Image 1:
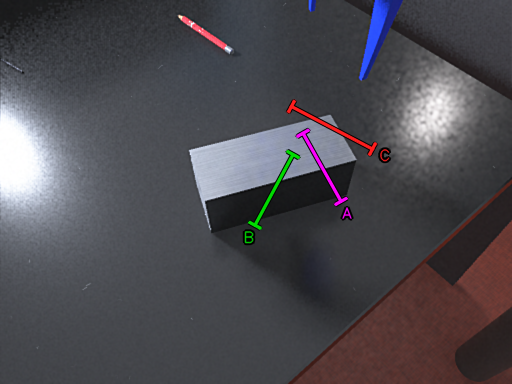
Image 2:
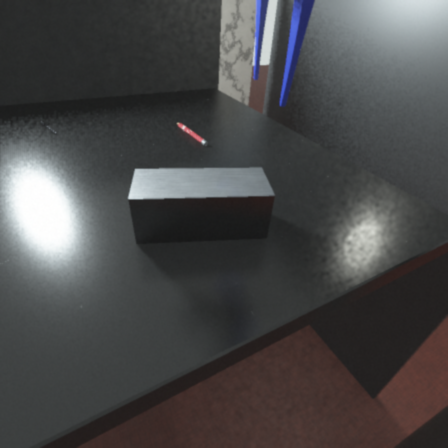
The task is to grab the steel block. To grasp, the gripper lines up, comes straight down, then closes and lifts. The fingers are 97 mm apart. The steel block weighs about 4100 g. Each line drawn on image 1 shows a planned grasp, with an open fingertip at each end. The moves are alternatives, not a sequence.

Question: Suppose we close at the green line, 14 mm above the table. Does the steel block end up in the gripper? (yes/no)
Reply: no

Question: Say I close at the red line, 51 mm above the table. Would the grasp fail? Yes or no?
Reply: Yes
